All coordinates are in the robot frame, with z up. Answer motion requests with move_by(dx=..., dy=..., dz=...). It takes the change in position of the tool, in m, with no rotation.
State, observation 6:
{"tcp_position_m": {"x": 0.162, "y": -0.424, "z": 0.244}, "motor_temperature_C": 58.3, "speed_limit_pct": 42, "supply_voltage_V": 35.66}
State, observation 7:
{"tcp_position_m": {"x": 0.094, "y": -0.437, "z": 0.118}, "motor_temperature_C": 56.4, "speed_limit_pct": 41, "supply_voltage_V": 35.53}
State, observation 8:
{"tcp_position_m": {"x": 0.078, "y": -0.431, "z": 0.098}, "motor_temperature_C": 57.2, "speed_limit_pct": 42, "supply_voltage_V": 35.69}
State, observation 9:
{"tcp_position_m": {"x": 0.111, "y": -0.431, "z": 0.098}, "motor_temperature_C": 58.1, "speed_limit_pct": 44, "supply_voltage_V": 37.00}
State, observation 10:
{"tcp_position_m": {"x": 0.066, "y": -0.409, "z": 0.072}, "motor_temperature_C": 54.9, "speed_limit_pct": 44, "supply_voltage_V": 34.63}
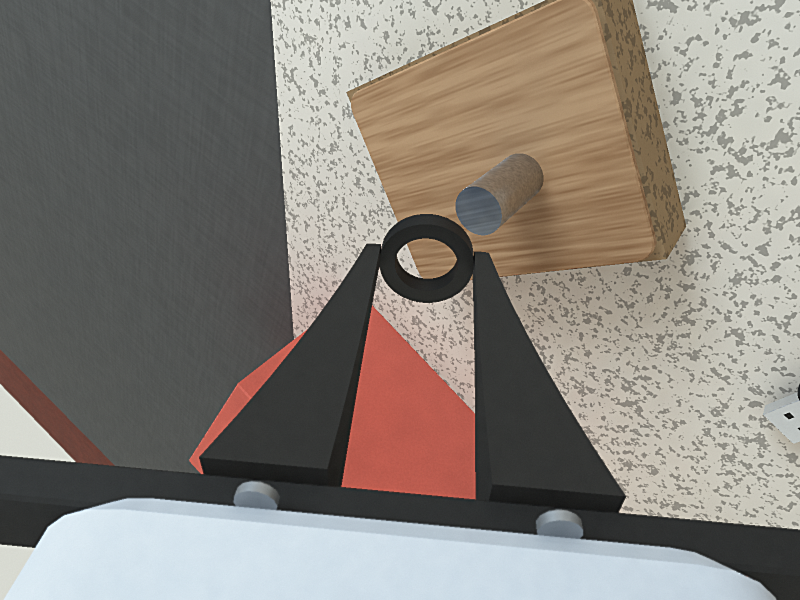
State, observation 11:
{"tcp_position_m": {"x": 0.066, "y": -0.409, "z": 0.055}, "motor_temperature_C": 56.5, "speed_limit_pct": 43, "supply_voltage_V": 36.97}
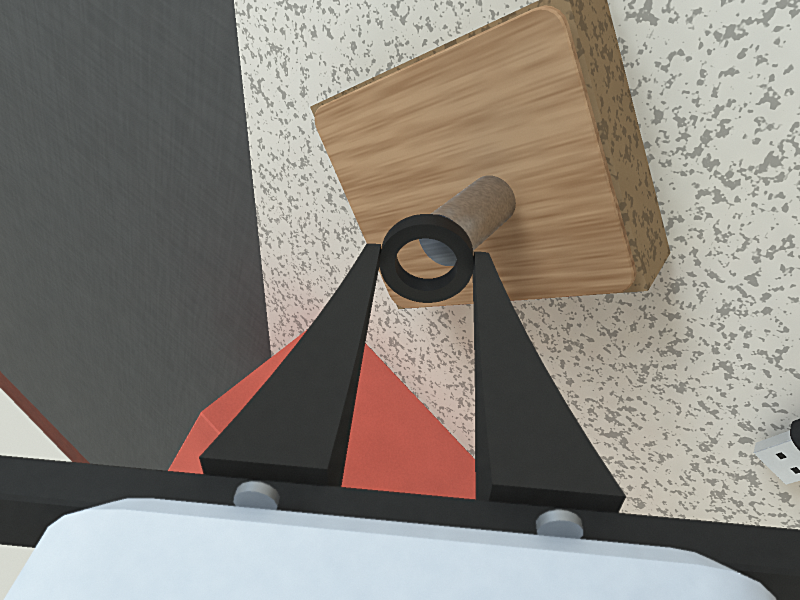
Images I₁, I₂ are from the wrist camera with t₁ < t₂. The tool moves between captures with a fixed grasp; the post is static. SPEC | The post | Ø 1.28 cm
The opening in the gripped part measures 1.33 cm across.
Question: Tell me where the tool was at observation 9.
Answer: {"x": 0.111, "y": -0.431, "z": 0.098}
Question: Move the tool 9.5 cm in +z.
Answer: move_by(dx=0.000, dy=0.000, dz=0.095)
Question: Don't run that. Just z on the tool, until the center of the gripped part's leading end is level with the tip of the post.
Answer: move_by(dx=0.000, dy=0.000, dz=-0.006)
